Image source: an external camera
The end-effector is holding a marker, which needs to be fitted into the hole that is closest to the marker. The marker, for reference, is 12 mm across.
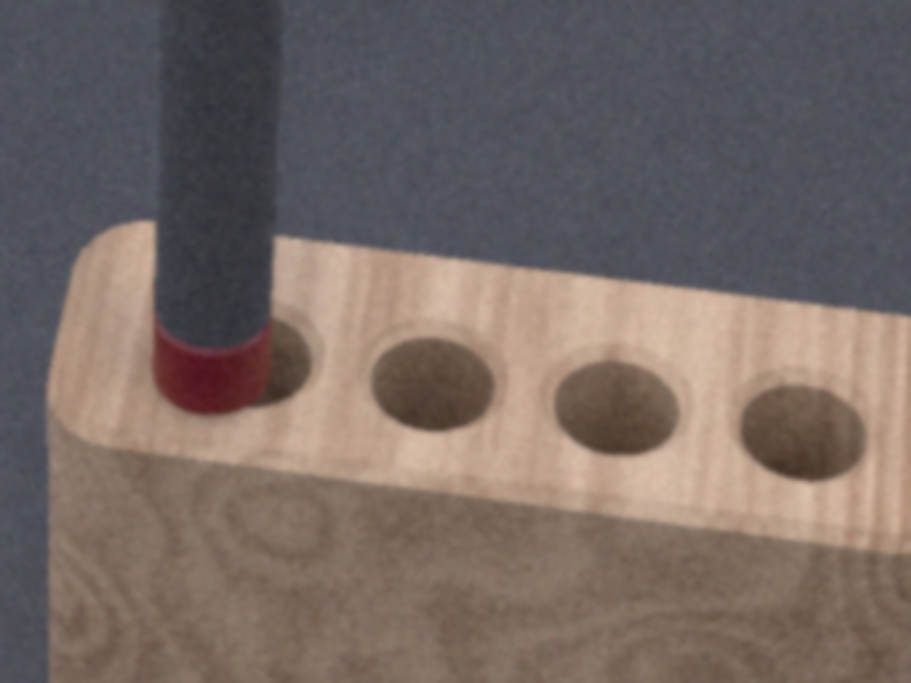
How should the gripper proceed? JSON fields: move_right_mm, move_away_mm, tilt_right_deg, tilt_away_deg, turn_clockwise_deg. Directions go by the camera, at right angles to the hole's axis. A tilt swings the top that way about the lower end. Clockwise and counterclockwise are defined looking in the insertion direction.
{"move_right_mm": 4.0, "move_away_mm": 4.5, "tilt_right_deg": 0, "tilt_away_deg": 0, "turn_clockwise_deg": 0}
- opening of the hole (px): [250, 351]
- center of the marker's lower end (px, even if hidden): [210, 378]
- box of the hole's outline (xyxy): [188, 305, 313, 399]
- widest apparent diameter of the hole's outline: 125 px
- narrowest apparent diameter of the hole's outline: 94 px
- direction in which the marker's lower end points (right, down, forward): [0.02, 0.72, 0.69]
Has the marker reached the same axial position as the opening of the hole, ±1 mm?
yes
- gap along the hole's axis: 0.7 mm
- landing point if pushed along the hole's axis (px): [210, 382]
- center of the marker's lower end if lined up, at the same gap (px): [250, 347]
